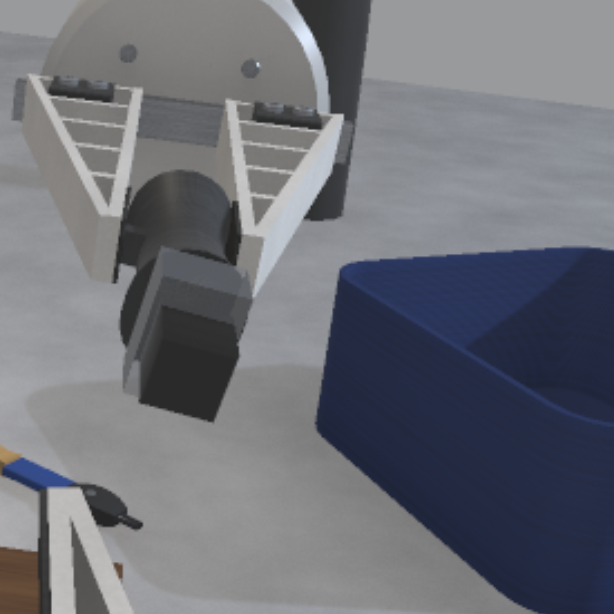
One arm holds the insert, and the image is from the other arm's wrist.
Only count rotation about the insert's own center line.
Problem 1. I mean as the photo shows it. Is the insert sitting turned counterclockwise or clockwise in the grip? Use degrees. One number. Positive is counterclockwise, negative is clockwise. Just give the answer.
-9
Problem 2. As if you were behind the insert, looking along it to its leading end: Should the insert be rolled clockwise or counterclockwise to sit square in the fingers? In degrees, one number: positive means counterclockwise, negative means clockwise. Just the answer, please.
-9
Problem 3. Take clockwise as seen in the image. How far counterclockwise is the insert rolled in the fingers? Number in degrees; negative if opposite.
-9
